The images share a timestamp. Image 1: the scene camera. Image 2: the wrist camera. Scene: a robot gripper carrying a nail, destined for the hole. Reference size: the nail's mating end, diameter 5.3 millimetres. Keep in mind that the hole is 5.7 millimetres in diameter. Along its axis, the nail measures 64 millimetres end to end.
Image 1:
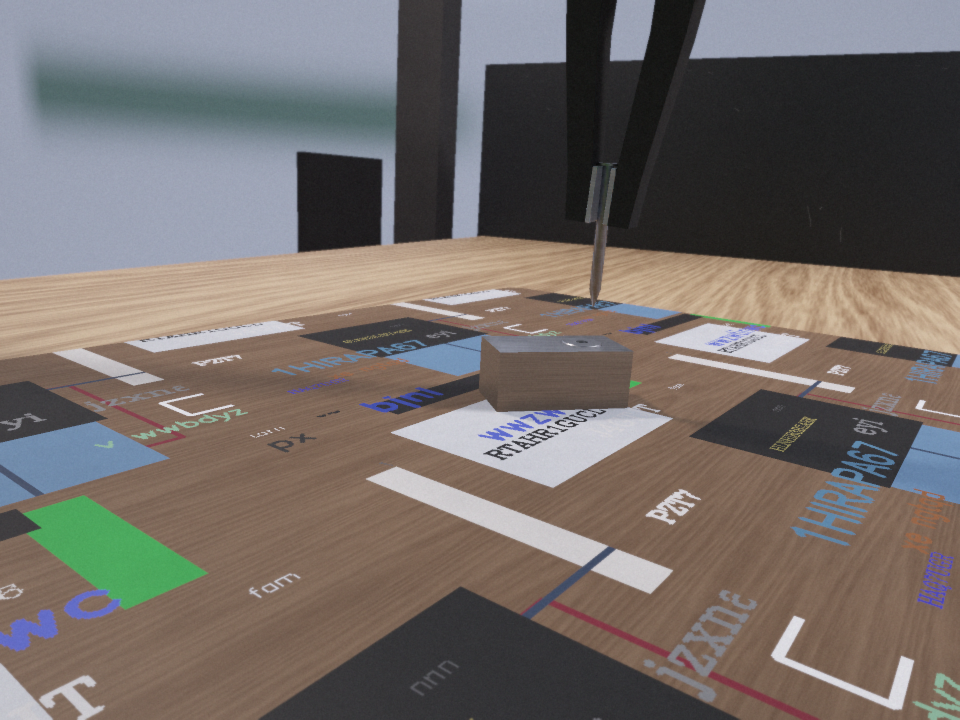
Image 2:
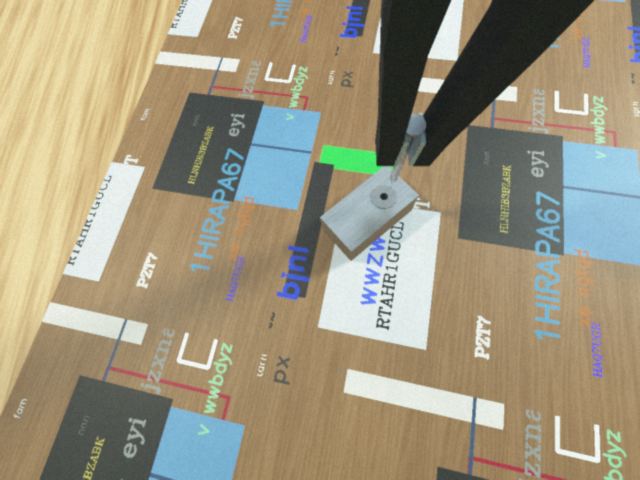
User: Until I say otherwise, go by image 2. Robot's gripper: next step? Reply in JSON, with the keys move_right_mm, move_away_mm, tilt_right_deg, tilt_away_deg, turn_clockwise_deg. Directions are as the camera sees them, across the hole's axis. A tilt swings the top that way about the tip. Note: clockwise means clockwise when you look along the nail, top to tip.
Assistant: {"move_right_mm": -2.7, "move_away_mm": -2.4, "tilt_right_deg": -3, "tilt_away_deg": 2, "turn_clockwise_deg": 0}
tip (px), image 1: (593, 306)
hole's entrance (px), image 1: (581, 341)
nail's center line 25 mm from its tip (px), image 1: (599, 252)
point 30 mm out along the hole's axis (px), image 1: (587, 277)
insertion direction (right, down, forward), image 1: [-0.05, 0.97, 0.24]
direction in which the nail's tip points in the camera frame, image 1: [-0.06, 0.95, 0.29]
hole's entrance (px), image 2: (384, 196)
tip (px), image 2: (391, 182)
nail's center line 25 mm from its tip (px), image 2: (398, 164)
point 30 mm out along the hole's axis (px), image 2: (389, 175)
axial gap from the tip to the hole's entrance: 16.9 mm
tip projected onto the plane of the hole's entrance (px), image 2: (388, 194)
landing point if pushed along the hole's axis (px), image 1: (589, 342)
